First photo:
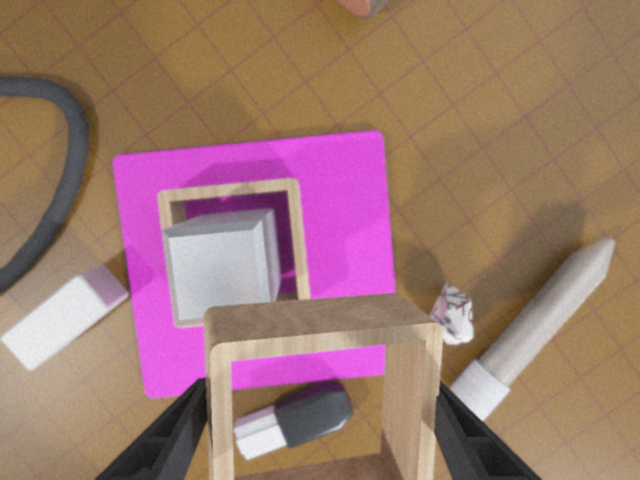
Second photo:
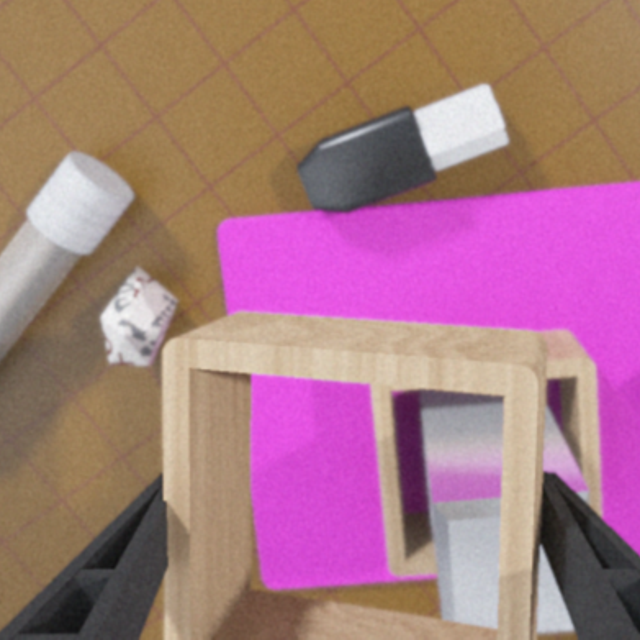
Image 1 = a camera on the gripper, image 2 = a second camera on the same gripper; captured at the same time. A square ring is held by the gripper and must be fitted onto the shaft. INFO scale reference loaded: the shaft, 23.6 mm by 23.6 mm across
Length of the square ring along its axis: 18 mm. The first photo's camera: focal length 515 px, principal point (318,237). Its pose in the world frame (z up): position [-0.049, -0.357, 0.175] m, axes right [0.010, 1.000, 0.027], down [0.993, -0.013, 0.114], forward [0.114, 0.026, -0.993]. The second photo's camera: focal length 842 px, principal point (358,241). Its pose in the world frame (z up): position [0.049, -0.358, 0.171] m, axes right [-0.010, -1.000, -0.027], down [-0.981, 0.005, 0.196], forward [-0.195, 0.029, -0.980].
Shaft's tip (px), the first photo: (216,275)
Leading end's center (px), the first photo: (306,391)
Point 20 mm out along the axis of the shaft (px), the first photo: (198,294)
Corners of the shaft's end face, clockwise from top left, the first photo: (169,238), (253,229), (262,311), (179,319)
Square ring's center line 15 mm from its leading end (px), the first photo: (326,431)
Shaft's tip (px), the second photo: (517,575)
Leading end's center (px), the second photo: (377,479)
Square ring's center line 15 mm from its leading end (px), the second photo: (345,526)
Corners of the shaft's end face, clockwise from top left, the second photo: (447,520), (579,511), (585,628), (457,637)
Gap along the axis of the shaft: 14.3 mm
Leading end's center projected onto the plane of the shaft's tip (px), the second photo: (378,433)
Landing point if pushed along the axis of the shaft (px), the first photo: (306,367)
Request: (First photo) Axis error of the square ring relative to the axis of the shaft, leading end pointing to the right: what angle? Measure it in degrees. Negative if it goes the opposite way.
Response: -15.1
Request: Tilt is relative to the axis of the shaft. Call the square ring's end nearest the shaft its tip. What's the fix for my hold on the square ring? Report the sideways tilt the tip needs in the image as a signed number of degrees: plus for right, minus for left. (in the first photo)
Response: 15.1°
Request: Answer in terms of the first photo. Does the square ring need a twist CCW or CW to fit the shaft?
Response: It needs a 5.4° twist CCW.
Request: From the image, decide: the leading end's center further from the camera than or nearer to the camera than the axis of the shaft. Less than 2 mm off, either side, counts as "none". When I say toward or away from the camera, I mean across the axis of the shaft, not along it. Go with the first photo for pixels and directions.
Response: Further
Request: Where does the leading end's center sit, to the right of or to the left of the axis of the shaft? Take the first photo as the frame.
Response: Right
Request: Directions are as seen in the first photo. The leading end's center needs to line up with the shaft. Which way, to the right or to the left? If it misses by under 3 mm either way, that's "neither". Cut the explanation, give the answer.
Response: Left
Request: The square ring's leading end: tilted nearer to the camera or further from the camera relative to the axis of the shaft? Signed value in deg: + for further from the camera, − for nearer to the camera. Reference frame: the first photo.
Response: -1.5
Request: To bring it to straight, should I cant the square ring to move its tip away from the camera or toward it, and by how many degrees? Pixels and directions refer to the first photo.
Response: Tip away from the camera, 1.5°
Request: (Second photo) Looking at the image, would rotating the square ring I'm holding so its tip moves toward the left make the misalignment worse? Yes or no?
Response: No
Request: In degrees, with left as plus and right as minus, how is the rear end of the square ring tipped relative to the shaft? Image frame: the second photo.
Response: +12.9°
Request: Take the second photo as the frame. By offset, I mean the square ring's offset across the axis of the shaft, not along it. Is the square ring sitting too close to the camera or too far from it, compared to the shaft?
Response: Too close
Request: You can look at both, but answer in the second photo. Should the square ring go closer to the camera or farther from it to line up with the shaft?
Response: Farther
